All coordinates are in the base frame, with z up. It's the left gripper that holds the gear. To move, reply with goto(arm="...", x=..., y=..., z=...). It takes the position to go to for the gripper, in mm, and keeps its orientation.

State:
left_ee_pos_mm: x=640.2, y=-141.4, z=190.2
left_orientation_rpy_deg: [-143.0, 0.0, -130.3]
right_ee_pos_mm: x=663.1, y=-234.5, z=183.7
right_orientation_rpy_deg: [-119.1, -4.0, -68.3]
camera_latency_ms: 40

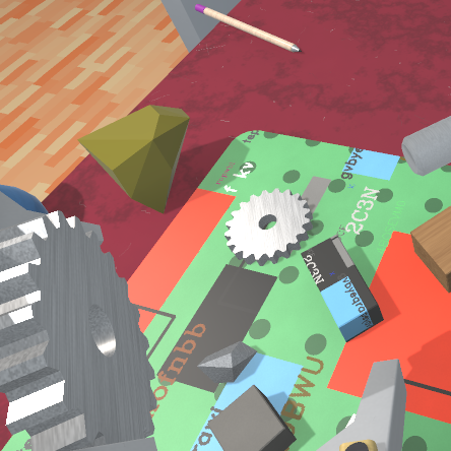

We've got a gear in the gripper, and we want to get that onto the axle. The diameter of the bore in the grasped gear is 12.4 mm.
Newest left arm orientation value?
[-143.0, 0.0, -130.3]
